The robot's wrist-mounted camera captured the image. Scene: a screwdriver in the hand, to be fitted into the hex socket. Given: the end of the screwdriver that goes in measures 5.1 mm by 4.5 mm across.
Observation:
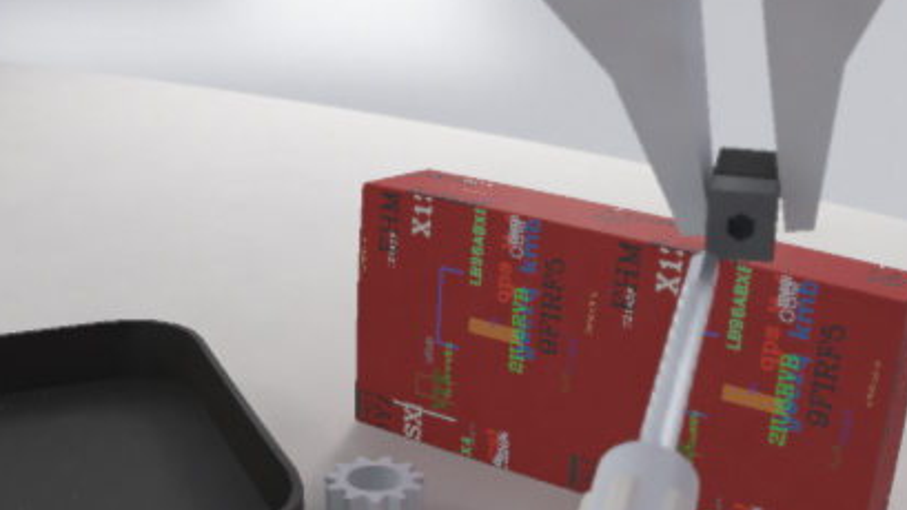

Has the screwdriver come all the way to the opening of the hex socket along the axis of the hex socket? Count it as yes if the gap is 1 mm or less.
no
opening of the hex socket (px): (740, 227)
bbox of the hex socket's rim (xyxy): [726, 213, 755, 241]
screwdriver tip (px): (706, 262)
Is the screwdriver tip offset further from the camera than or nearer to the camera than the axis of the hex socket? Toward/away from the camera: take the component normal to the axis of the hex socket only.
further
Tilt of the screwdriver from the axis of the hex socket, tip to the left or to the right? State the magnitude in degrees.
right, 1°
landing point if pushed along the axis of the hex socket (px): (708, 252)
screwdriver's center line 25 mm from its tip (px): (683, 345)
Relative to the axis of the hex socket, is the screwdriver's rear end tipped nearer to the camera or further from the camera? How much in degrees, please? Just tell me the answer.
further, 6°
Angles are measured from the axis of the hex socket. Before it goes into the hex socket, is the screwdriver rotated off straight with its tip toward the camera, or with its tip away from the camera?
It's rotated with its tip toward the camera.
